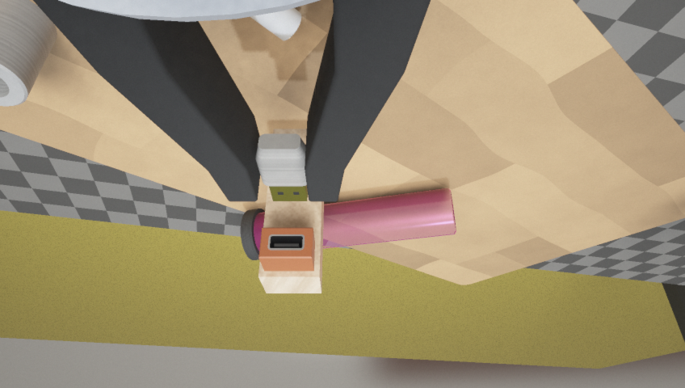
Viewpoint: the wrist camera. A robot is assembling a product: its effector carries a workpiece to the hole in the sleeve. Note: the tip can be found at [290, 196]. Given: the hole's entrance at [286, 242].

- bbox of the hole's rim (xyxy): [269, 236, 302, 248]
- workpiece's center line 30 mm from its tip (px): [279, 143]
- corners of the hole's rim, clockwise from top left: [270, 236], [302, 236], [302, 248], [269, 248]
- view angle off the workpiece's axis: 31°
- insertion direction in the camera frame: [0.00, 0.51, 0.86]
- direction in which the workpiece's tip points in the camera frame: [0.00, 0.51, 0.86]
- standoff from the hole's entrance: 24.9 mm
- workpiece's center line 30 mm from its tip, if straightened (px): [279, 143]
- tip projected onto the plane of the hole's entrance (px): [296, 227]
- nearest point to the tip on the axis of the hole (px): [278, 212]
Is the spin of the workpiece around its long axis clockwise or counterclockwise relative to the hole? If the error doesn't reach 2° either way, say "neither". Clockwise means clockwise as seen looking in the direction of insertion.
neither
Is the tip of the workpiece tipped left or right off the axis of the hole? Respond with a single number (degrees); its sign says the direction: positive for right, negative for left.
0
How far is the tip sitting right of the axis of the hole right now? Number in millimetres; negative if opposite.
5.3
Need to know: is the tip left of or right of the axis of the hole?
right
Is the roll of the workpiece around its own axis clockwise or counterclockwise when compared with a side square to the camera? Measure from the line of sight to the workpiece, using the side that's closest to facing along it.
clockwise
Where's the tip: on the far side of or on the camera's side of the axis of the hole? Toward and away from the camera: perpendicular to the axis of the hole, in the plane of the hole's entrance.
far side
